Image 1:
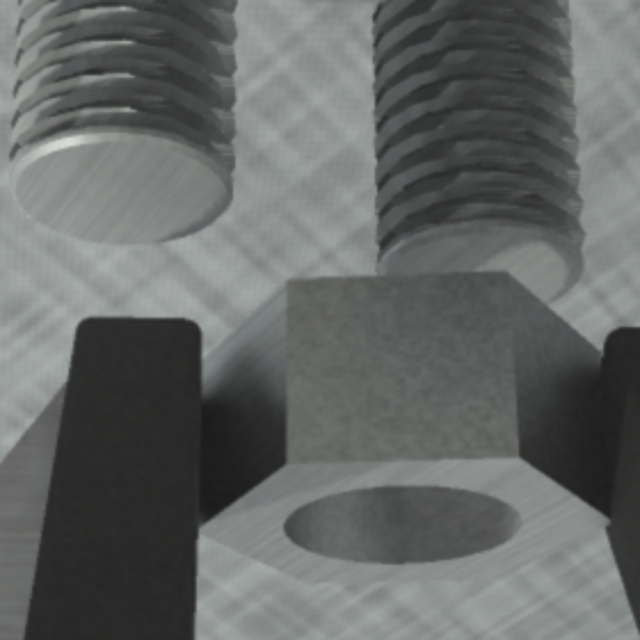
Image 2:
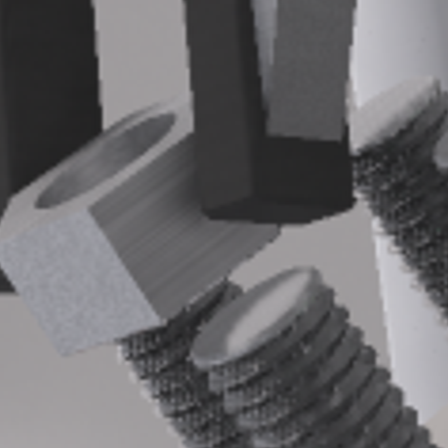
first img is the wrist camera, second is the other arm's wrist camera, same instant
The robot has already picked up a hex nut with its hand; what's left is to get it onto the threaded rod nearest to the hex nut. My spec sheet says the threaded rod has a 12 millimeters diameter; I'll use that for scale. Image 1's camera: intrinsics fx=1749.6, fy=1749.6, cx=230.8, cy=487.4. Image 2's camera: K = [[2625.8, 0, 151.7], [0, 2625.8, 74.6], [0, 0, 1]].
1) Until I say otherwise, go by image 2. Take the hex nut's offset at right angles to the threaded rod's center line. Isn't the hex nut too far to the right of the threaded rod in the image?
No
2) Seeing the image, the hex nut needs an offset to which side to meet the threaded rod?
The right
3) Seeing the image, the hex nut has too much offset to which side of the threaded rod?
The left
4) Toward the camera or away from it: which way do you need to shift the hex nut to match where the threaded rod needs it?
Toward
